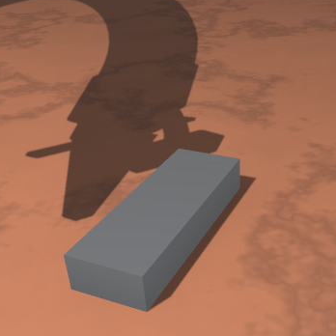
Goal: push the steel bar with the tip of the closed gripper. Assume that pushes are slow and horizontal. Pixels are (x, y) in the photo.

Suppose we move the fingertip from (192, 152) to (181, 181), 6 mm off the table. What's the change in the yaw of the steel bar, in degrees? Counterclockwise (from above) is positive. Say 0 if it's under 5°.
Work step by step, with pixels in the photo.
In the photo, it goes mostly down.
The center of mass is at (165, 216). Projected to the push's height, it's at (166, 223).
The push's line passes through the center of mass.
Pushing down, through the center of mass, slides it with almost no turn.
Answer: 0
